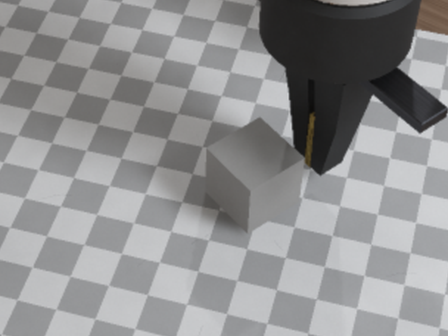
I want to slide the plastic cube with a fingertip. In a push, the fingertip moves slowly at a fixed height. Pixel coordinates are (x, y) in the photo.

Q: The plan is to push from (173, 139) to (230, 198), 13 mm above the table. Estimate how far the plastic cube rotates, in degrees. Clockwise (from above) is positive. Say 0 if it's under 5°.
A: -55
